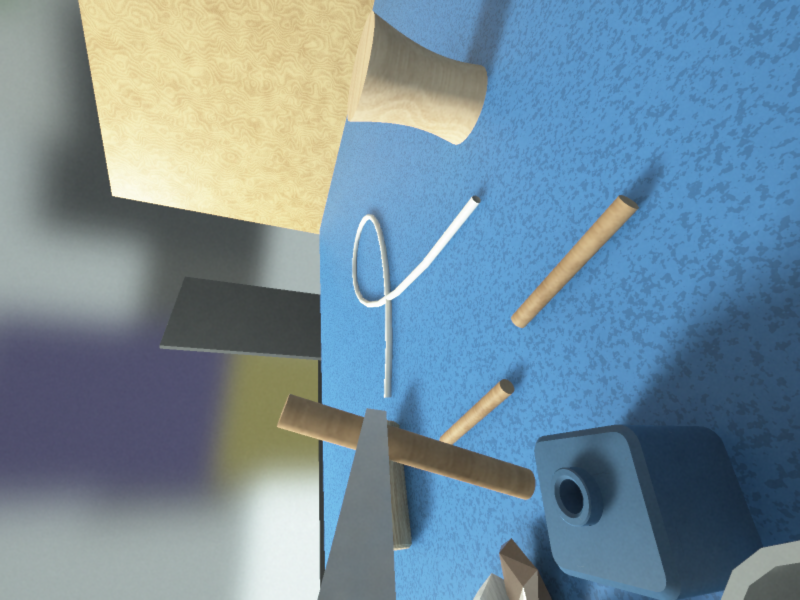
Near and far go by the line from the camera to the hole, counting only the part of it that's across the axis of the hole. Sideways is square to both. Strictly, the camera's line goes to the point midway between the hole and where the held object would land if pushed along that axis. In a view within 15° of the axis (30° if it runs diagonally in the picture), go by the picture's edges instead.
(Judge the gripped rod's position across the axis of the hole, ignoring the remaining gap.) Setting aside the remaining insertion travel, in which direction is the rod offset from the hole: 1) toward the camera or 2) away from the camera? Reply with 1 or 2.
2
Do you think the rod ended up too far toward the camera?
No
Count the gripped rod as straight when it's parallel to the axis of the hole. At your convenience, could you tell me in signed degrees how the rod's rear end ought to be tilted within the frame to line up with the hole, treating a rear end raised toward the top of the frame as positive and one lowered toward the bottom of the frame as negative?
-15°
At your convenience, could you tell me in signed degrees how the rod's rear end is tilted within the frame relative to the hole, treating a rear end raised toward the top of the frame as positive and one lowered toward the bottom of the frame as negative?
+15°
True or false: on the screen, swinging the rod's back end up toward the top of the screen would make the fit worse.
True
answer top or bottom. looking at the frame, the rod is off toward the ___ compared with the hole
top
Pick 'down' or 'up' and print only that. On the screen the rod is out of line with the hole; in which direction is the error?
up
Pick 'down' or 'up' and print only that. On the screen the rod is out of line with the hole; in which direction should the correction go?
down
